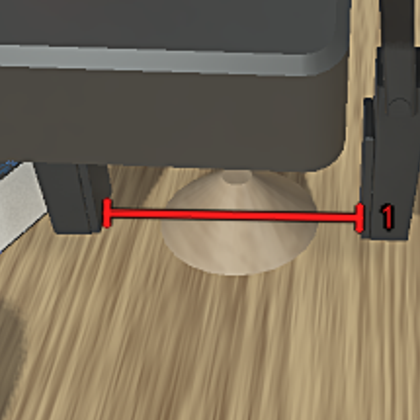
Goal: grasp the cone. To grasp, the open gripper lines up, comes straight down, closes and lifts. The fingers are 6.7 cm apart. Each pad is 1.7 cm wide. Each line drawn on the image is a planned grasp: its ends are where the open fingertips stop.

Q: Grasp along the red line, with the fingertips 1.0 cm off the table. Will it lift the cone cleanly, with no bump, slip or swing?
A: No.
